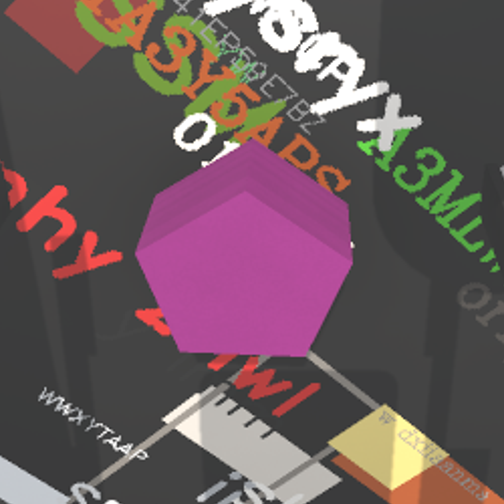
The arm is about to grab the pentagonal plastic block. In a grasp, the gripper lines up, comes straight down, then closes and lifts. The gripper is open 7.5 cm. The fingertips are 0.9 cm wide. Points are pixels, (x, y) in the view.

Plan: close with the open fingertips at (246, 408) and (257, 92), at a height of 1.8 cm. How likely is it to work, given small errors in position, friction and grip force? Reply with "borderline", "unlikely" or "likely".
borderline
